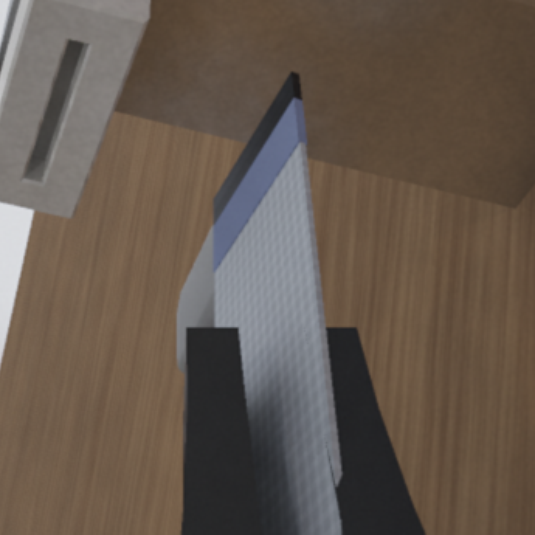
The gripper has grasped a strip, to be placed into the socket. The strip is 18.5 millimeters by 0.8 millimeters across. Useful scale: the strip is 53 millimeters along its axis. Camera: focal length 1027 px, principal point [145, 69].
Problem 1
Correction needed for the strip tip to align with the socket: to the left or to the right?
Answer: Left
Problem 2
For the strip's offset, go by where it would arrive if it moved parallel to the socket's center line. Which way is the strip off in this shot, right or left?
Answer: It's off to the right.
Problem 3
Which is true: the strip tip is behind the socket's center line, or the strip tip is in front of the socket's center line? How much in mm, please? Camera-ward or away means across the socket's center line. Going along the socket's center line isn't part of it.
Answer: Behind, 1 mm
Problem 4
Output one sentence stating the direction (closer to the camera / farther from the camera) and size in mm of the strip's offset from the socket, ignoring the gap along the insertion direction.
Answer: The strip is 1 mm farther from the camera.
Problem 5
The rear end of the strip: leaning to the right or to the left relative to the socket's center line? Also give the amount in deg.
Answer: Left, 1°
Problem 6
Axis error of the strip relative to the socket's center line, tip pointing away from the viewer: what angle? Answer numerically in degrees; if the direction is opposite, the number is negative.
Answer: 2
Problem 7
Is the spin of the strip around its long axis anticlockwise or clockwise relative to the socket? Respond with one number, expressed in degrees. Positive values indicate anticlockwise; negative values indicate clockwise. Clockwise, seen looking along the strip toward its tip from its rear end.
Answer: -4
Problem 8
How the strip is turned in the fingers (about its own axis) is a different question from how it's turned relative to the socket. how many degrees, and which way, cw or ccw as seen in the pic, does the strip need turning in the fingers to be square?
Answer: 21° ccw
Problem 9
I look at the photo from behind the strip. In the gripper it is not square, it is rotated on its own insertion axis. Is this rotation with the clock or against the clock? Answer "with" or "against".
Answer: with
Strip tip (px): [253, 140]
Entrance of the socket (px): [54, 117]
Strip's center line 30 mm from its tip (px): [266, 398]
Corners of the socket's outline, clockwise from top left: [68, 40], [88, 46], [41, 184], [23, 180]
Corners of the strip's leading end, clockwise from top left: [291, 71], [299, 74], [220, 201], [212, 199]
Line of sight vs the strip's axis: 41°
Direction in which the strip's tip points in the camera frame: [0.05, -0.61, 0.79]
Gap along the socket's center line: 1 mm
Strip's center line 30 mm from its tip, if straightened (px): [274, 407]
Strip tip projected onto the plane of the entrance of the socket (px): [253, 131]
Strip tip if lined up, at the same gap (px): [53, 125]
